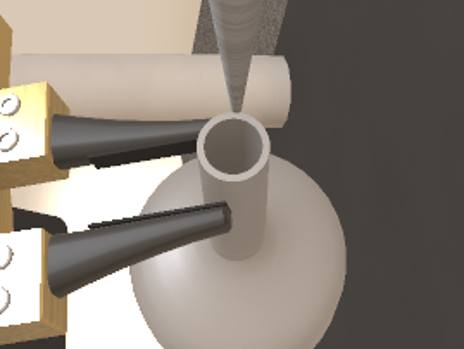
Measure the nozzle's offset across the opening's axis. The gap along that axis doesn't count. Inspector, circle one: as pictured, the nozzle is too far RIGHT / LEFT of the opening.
Right
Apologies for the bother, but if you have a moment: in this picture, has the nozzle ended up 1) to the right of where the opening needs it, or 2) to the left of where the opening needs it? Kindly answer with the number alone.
1
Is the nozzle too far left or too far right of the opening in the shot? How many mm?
Right, 0.9 mm
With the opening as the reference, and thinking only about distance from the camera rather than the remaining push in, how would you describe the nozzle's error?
Further from the camera than the target
